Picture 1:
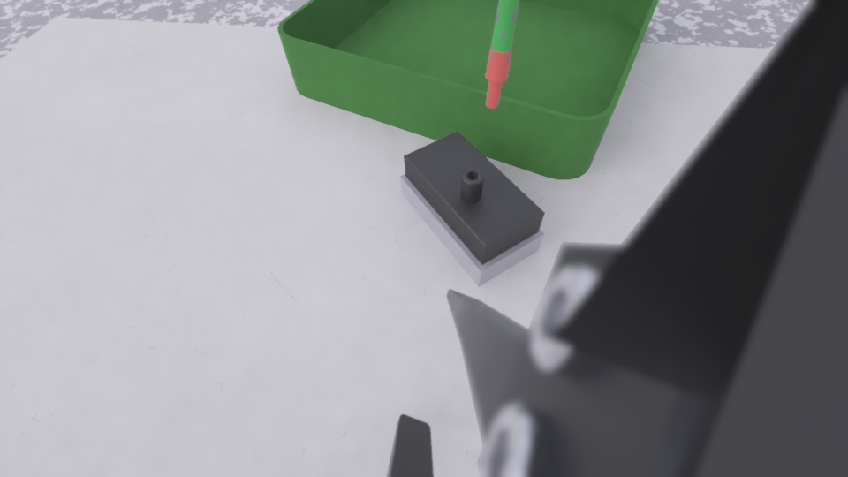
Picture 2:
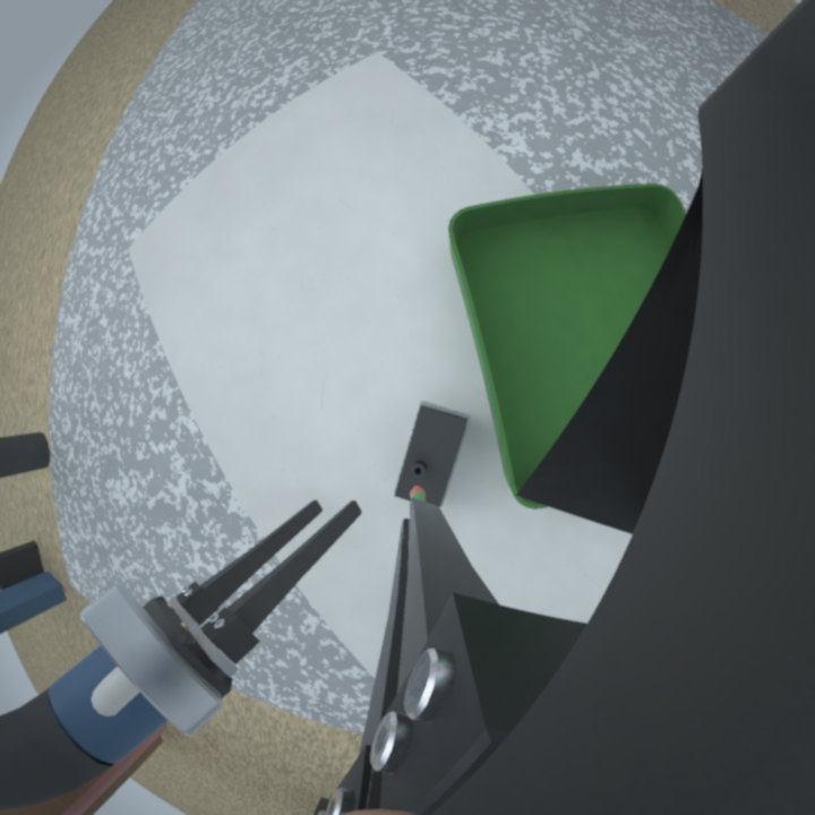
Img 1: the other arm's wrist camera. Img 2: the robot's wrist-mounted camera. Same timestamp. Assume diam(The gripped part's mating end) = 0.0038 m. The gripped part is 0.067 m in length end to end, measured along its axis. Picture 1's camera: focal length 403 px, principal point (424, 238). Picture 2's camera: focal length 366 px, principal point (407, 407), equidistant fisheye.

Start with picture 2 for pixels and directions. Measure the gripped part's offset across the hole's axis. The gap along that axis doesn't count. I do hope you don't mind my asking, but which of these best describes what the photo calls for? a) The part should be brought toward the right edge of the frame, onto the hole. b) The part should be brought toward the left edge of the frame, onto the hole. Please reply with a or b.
b
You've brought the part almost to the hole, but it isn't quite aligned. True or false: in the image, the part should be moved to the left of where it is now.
True
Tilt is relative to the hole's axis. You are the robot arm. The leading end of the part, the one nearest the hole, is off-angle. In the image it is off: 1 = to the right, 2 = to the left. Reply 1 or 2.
2
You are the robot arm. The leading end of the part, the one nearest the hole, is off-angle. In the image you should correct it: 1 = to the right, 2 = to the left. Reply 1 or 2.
1
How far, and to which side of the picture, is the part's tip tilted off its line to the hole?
8° to the left
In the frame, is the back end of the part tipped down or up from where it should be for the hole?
up
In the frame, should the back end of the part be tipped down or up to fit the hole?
down
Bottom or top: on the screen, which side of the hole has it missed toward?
bottom
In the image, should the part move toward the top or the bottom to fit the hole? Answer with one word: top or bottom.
top
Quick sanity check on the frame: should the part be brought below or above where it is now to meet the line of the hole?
Above
